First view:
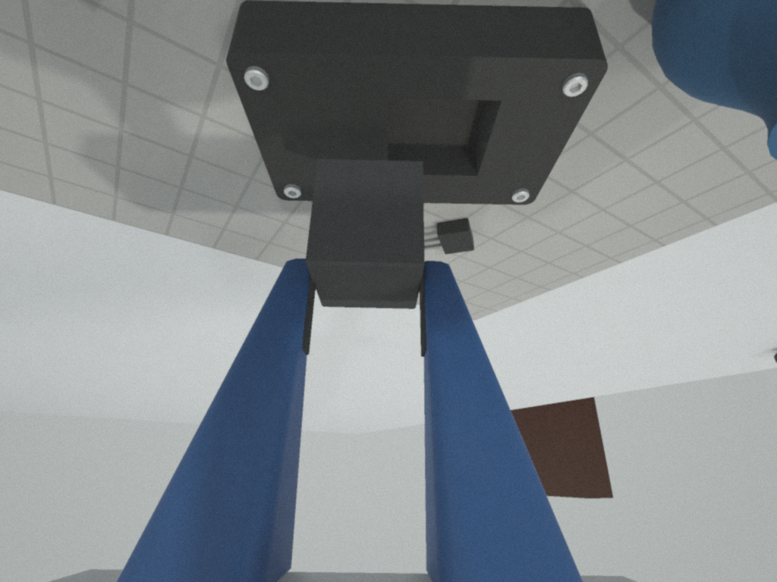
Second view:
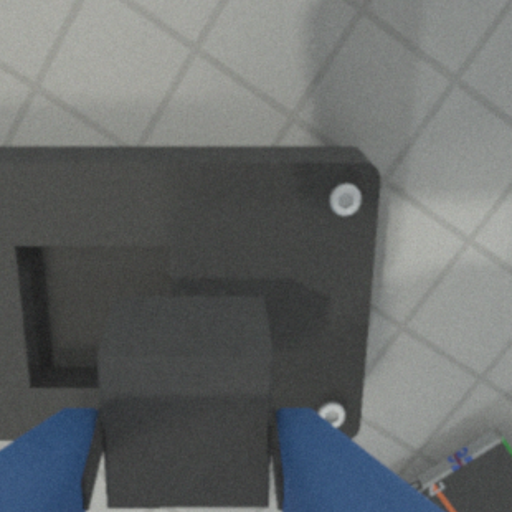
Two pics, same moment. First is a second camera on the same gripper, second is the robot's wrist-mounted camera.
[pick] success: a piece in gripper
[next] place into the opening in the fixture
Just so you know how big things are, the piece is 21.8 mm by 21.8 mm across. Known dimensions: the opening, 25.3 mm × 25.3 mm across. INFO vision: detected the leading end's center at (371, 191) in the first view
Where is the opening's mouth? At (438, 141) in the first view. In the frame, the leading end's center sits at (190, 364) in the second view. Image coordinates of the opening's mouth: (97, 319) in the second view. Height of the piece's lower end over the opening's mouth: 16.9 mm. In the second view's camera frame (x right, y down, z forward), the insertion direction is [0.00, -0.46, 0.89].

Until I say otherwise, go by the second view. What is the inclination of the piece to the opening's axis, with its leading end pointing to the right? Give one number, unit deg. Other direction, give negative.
0
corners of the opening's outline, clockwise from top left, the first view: (388, 98), (501, 100), (477, 175), (387, 174)
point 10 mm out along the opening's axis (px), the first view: (439, 172)
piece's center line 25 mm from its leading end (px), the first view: (367, 289)
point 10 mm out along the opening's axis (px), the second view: (89, 340)
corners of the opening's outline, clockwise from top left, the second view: (14, 245), (170, 245), (173, 388), (30, 388)
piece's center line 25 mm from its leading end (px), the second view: (186, 437)
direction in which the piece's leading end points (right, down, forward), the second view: [-0.01, -0.46, 0.89]
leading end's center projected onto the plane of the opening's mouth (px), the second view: (193, 327)
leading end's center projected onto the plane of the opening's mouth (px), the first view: (373, 136)
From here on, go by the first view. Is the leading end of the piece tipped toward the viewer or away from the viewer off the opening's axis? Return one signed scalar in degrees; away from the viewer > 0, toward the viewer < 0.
0
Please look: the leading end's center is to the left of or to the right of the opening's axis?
left
